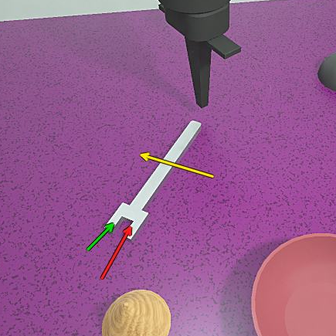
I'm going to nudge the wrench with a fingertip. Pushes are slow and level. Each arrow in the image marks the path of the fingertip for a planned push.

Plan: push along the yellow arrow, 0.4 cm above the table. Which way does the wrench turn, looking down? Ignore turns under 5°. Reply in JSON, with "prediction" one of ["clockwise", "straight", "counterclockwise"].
{"prediction": "counterclockwise"}
